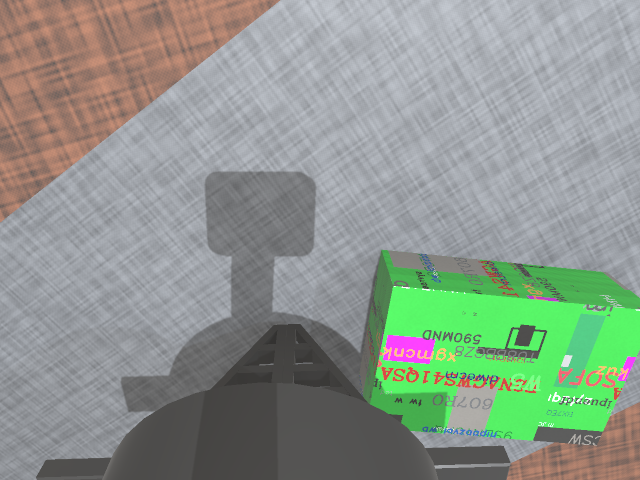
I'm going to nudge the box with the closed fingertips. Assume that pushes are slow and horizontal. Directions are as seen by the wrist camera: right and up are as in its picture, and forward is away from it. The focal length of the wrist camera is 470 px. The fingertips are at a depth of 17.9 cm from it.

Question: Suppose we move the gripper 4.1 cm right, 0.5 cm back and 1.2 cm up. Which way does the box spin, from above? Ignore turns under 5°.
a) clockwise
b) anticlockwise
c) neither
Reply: a
